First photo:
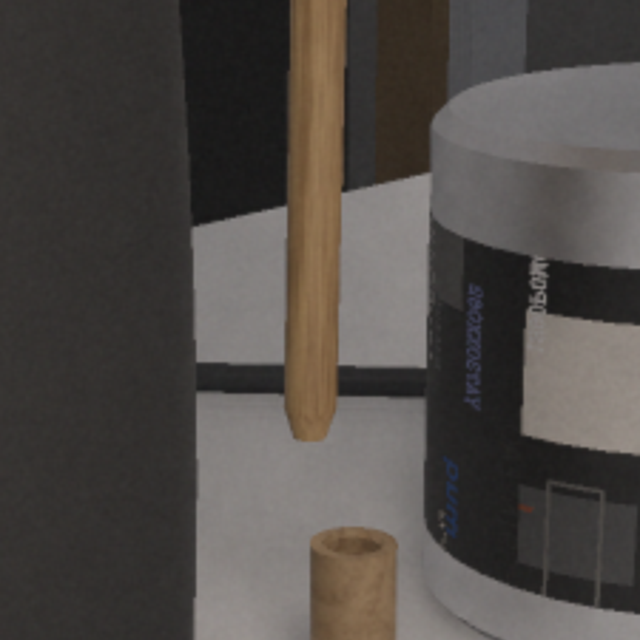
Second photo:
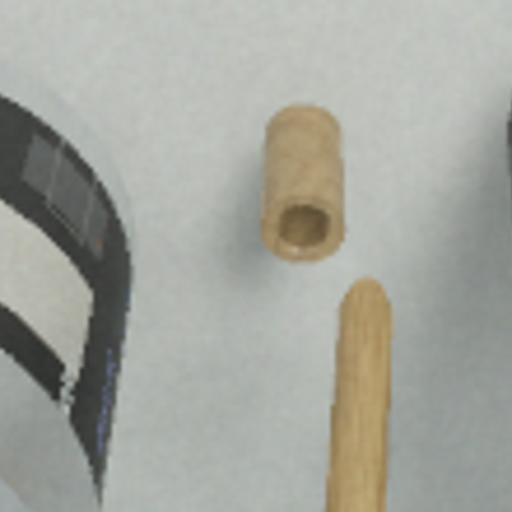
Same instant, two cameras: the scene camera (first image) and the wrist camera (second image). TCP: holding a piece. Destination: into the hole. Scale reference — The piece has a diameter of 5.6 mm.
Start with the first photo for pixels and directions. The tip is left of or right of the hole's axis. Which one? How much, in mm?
left, 5 mm
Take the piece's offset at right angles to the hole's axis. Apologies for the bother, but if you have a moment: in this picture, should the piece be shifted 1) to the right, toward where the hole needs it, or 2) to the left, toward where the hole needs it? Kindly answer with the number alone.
1
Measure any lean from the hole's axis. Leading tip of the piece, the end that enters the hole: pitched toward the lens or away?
Toward the lens
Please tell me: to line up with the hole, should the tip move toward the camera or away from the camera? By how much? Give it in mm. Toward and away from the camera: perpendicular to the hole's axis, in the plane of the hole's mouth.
away, 5 mm
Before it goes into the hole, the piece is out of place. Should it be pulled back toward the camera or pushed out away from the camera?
Pushed out
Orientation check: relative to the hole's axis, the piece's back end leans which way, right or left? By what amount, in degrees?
right, 1°
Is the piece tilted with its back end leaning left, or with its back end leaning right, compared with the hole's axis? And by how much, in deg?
right, 1°
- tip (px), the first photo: (309, 437)
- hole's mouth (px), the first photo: (353, 542)
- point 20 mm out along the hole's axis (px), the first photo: (354, 372)
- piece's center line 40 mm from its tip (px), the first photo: (317, 60)
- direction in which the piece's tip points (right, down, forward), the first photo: [0.02, 0.96, 0.26]
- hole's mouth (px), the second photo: (302, 229)
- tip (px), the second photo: (366, 289)
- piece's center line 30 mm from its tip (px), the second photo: (355, 509)
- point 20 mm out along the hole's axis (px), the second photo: (302, 341)
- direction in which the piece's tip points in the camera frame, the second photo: [0.06, -0.81, 0.59]
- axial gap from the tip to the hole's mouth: 14 mm
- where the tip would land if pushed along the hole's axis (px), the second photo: (362, 213)
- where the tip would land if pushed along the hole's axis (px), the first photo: (309, 560)
